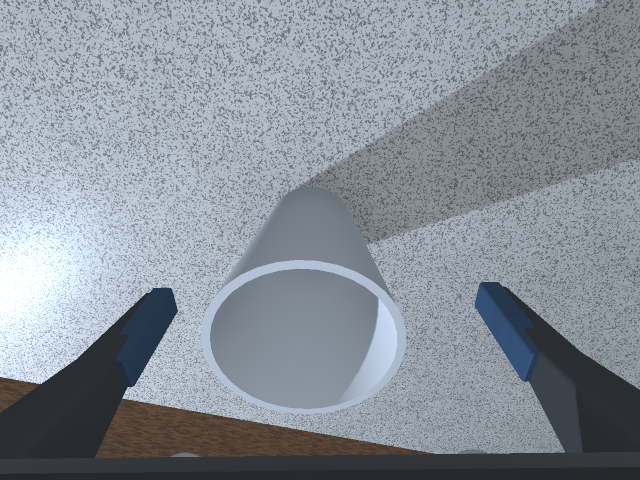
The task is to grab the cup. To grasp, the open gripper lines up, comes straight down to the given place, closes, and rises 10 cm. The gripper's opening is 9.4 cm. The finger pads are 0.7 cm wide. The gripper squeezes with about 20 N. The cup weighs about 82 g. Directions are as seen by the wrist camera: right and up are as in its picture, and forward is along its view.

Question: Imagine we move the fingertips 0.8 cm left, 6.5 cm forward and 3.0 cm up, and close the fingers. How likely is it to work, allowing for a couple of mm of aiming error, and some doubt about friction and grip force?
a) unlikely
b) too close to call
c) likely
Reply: b
